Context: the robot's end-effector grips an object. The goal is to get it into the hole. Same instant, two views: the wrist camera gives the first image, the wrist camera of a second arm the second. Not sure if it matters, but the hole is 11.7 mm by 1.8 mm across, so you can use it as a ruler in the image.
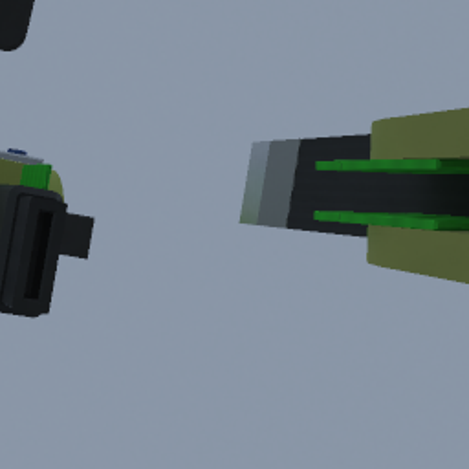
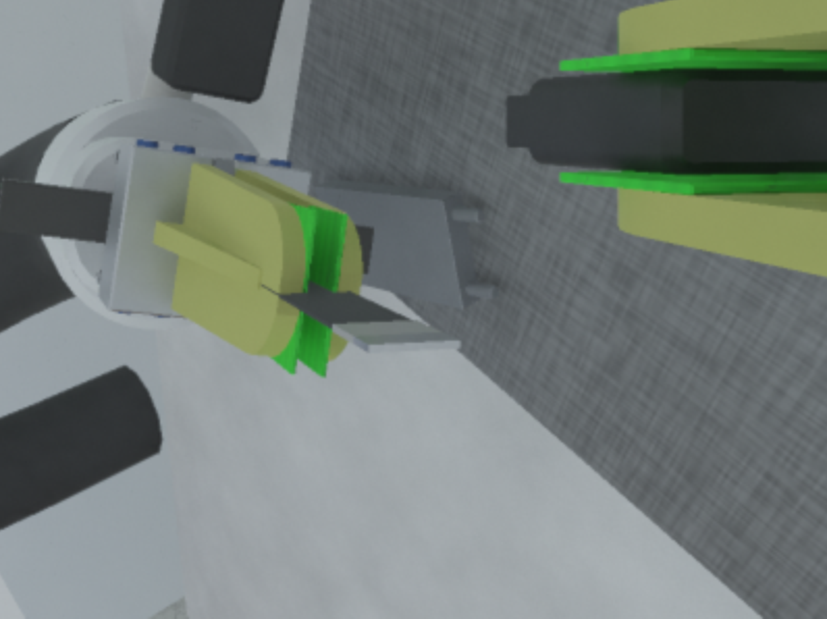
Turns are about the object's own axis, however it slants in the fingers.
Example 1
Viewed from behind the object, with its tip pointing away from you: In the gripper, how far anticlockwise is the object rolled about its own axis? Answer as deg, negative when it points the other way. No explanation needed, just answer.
-8
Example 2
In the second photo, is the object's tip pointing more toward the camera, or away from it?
Toward
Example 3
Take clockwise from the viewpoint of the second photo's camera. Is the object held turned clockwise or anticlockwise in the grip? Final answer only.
Anticlockwise
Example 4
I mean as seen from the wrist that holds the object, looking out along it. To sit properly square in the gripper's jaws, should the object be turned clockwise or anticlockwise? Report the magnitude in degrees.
Anticlockwise, 8°
